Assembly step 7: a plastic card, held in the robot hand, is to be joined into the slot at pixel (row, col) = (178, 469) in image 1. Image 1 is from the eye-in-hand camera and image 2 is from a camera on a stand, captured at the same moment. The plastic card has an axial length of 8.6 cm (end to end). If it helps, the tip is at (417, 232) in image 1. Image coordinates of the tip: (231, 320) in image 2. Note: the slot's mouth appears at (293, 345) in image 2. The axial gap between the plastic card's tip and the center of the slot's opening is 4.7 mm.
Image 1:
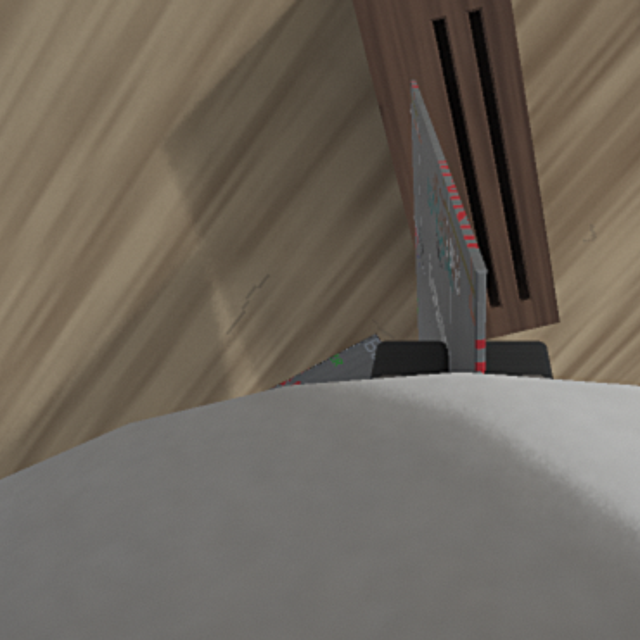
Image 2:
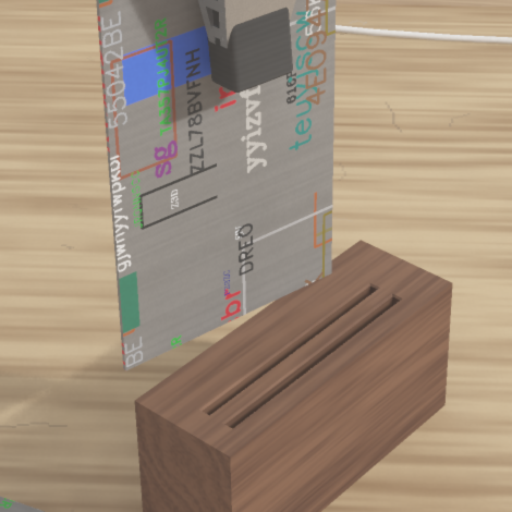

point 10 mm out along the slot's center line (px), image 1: (476, 194)
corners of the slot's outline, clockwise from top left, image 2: (202, 408), (369, 284), (376, 288), (210, 413)
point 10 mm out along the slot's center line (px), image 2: (293, 308)
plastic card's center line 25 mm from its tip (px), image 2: (228, 222)
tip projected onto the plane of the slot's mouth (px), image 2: (232, 337)
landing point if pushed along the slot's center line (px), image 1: (415, 224)
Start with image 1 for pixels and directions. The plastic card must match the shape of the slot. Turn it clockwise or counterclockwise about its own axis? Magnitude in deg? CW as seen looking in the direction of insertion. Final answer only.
12° counterclockwise
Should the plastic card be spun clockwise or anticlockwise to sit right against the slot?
anticlockwise
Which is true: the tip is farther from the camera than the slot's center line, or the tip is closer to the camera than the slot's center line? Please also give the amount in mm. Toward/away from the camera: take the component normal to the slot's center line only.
5.5 mm farther
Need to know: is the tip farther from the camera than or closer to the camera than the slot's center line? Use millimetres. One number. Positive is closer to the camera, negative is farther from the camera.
-5.5
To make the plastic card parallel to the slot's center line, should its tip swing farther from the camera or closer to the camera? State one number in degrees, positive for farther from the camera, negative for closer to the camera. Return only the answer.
0
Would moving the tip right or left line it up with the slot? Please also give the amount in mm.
12.4 mm right
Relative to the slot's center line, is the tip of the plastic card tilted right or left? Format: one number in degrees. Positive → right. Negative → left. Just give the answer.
0
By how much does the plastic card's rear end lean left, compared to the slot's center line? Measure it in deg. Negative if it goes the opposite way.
0
